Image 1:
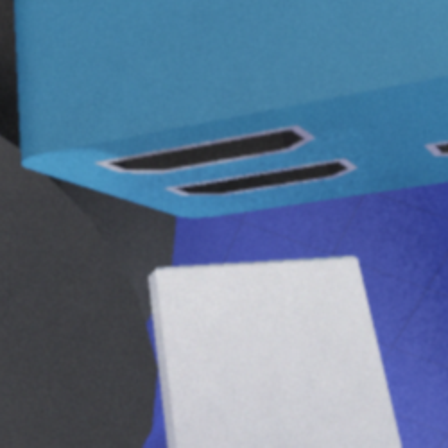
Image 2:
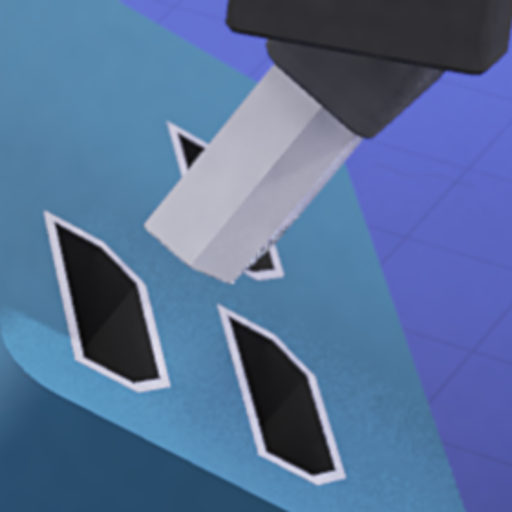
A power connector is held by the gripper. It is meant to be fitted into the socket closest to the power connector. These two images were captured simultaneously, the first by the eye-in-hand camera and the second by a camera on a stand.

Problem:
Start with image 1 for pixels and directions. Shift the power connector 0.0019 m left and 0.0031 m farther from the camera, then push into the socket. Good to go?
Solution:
Not yet. That move goes the wrong way. Turn the power connector 32 degrees counterclockwise, as seen from its rear end. Move the power connector 0.0019 m left and 0.0031 m closer to the camera. Then slide it straight in.
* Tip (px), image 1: [246, 267]
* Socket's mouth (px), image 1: [209, 153]
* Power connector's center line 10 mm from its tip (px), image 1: [267, 387]
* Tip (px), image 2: [215, 231]
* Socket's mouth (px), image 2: [108, 309]
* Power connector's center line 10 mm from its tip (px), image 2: [290, 141]
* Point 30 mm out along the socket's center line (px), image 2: [332, 34]
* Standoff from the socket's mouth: 0.0103 m
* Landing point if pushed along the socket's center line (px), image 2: [141, 321]
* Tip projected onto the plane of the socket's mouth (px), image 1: [228, 157]
